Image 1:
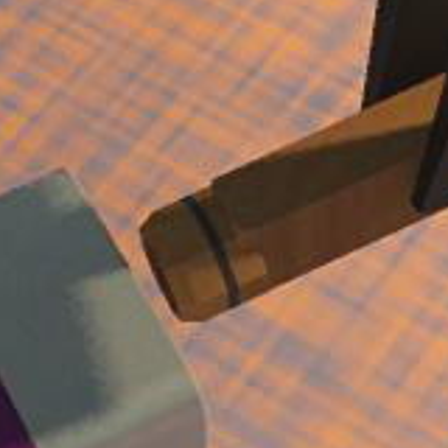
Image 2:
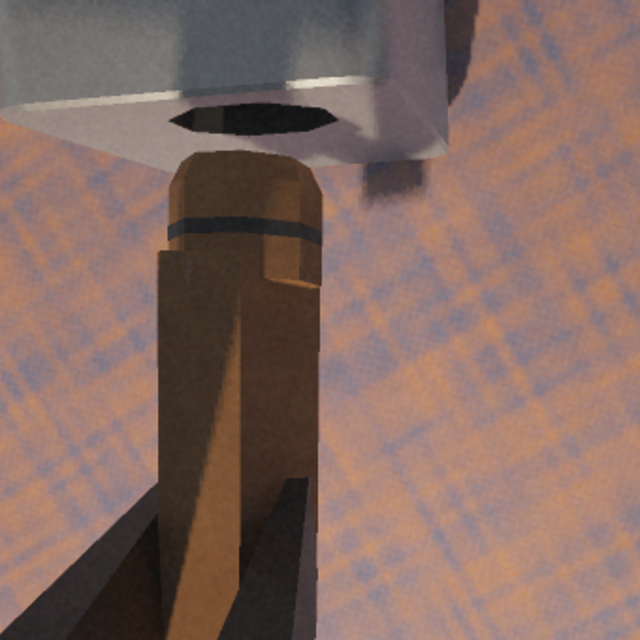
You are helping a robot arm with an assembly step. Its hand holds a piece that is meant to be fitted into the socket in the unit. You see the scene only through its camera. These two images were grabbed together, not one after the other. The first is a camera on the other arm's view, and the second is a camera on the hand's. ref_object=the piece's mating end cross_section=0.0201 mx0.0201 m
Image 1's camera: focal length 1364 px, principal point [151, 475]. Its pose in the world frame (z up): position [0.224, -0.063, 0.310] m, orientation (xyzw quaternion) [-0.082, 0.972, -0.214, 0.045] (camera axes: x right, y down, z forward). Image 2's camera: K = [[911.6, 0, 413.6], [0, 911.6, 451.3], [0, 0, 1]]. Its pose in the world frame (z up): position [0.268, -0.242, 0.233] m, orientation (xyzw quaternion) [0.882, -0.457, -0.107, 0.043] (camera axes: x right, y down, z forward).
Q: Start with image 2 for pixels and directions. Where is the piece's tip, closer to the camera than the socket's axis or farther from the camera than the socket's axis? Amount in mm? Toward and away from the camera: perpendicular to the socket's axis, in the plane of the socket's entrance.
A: closer, 4.7 mm
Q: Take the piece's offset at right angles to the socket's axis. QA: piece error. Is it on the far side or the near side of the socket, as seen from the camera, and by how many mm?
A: Near side, 4.7 mm
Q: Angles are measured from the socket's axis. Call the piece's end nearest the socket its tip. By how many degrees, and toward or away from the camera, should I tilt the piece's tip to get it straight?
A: 4 degrees, toward the camera.
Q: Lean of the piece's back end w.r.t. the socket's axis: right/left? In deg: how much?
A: left, 4°
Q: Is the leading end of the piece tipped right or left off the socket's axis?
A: right
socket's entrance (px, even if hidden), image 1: [126, 305]
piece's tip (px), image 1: [159, 275]
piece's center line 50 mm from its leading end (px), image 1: [408, 161]
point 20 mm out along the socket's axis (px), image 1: [223, 260]
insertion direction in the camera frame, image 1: [-0.89, 0.43, -0.15]
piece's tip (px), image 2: [246, 164]
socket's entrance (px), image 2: [255, 120]
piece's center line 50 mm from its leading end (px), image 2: [245, 512]
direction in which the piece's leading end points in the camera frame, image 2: [0.02, -1.00, -0.09]
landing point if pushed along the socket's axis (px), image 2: [242, 114]
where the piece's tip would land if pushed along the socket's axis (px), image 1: [125, 291]
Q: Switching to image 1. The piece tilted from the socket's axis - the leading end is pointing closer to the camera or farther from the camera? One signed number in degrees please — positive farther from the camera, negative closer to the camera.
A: 6
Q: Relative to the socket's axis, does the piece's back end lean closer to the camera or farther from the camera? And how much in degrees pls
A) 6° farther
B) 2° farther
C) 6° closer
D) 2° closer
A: C
